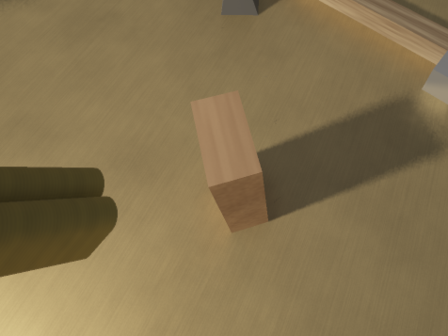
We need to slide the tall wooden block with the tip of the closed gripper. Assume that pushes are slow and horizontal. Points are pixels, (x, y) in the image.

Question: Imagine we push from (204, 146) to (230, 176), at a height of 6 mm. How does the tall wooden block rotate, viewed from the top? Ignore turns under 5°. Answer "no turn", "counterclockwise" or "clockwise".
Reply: no turn
